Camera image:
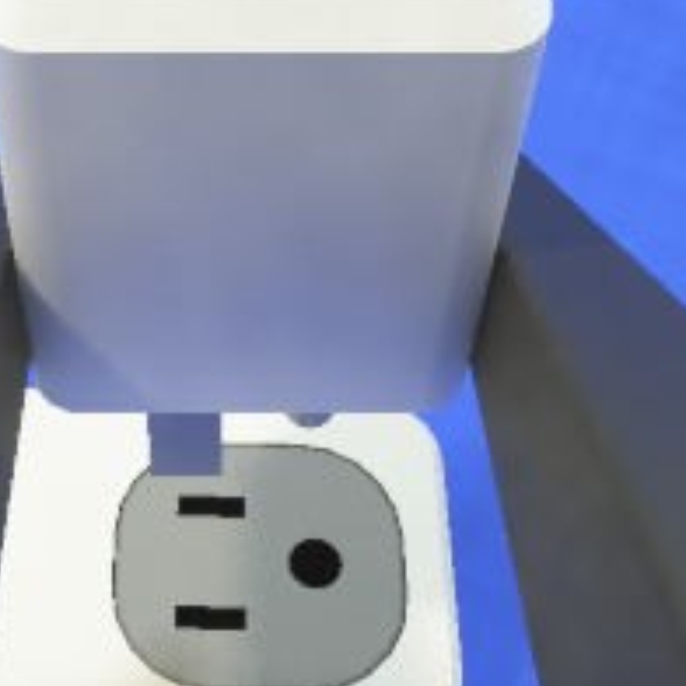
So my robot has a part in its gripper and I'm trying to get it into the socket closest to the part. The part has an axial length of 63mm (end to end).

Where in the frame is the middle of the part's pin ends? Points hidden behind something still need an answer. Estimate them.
(243,408)
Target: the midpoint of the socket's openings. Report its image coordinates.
(259,562)
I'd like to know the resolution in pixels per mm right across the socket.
9.5
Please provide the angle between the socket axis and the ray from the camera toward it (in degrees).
26°
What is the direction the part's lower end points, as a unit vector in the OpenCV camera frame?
[0.00, 0.61, 0.79]
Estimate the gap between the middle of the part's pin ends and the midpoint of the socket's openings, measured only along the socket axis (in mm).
30.7 mm
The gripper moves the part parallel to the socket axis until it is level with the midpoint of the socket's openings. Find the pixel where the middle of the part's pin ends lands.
(227,557)
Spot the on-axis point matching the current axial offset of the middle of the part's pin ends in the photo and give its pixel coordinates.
(281,413)
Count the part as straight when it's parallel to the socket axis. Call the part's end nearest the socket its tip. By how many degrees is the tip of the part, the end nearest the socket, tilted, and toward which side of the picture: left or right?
2° to the right
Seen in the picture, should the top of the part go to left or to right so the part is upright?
right
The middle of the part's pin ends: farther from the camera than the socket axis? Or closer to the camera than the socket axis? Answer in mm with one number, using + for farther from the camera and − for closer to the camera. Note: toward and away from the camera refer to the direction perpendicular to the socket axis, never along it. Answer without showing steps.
0.0
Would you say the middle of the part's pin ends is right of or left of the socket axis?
Left
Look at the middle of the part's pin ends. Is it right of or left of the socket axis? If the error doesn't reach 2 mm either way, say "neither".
Left
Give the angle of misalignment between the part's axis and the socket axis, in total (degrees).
2°
